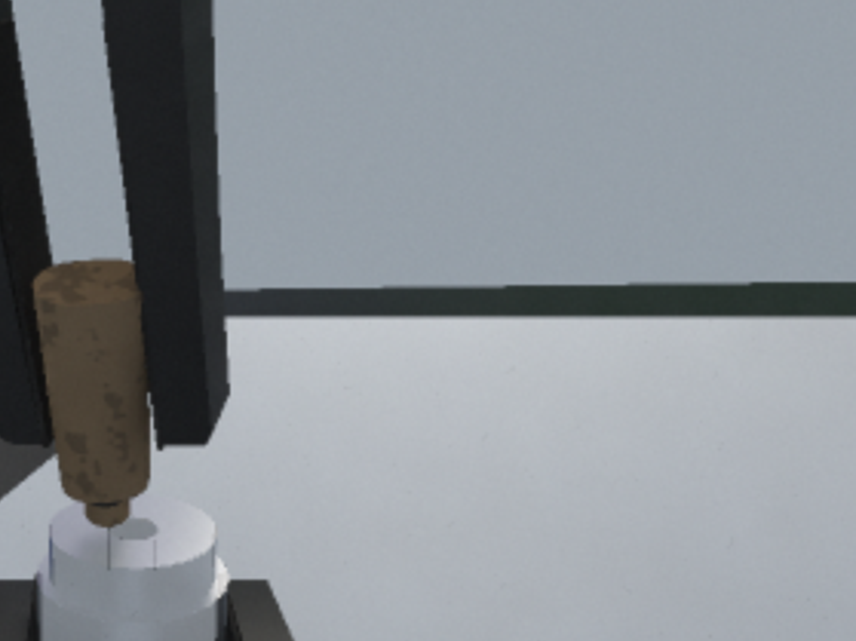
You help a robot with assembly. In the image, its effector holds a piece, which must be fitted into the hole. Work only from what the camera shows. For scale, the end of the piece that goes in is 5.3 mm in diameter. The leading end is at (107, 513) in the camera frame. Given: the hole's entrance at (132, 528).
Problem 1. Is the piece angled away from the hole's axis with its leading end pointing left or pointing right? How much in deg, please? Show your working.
Leading end at (107, 513)
30 mm back along its center line: (91, 287)
If it were straight, that would be at (109, 257)
The difference has a component of 16.2 px left
At about 9.7 px/mm, that's 16.2 / 9.7 = 1.7 mm
Its rear end leans asin(1.7 / 30) = 3° that way, so its leading end points right
=> 3 degrees right

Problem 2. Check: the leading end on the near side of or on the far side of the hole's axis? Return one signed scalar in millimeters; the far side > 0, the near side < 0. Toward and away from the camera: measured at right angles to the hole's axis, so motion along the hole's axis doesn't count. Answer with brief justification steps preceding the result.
Leading end at (107, 513), hole at (132, 528)
Gap along the axis ≈ 2.0 mm
Pushed straight in, it lands at (107, 528)
Its miss has a component of 0.4 px to the near side
Scale that way ≈ 3.79 px/mm
Offset = 0.4 / 3.79 = 0.1 mm
=> -0.1

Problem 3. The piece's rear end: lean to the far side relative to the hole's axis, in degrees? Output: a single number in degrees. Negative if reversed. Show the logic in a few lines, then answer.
If it were straight, the piece would be seen about 65° from end-on
It's seen about 49° from end-on
Its rear end leans 65 - 49 = 16° to the near side, so its leading end points to the far side
=> -16
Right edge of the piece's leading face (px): (130, 512)
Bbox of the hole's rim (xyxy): [109, 518, 156, 539]
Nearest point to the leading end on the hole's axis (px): (133, 512)
